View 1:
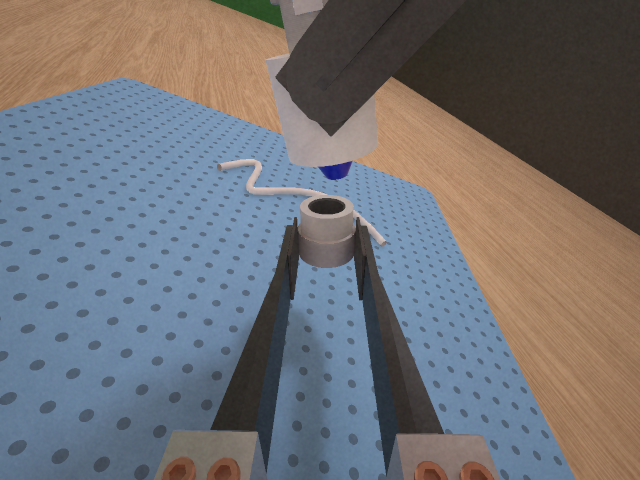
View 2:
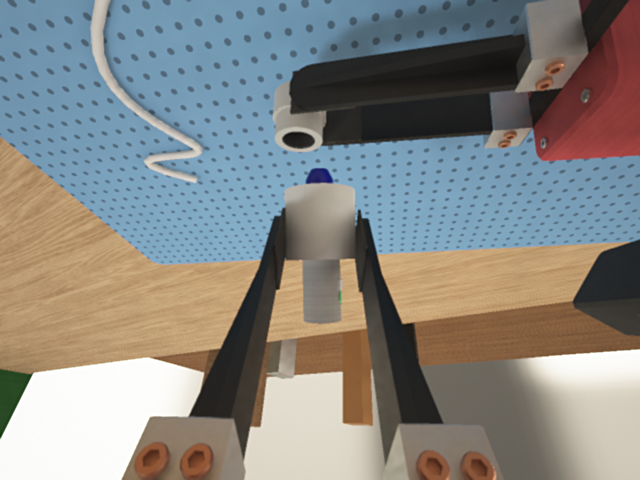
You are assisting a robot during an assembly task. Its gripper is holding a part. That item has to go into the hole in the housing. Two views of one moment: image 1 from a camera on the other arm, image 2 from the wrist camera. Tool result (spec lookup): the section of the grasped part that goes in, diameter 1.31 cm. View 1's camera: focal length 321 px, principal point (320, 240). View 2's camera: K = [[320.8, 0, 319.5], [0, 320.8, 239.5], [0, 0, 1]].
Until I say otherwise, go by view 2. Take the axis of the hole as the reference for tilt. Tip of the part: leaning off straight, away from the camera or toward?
Toward
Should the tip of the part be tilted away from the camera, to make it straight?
Yes
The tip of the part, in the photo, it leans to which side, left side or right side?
left
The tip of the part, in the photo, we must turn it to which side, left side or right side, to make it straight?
right
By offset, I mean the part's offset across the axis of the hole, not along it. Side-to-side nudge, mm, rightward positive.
-10.4 mm
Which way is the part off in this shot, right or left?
It's off to the right.
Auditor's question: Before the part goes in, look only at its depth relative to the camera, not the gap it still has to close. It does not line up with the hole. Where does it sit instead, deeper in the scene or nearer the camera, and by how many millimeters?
Nearer the camera, 6.7 mm
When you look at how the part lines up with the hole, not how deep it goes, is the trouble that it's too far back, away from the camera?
No
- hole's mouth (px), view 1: (326, 205)
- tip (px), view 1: (337, 175)
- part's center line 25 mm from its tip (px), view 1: (325, 105)
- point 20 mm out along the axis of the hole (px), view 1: (327, 161)
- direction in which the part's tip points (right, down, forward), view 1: [0.18, 0.83, 0.53]
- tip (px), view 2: (319, 170)
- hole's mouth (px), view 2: (298, 140)
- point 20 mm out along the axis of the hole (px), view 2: (296, 178)
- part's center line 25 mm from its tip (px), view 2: (320, 224)
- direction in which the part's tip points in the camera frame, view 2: [-0.02, -1.00, 0.06]
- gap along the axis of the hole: 18.4 mm
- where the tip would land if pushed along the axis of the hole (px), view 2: (320, 134)
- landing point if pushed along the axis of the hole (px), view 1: (335, 218)
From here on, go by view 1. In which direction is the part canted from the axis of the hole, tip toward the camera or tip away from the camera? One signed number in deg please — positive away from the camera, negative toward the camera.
+1
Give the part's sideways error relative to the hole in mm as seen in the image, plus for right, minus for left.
+3.9 mm
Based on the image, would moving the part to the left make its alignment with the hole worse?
No
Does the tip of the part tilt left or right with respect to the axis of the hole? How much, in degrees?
10° right
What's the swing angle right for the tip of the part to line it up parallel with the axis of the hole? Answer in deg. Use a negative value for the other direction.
-10
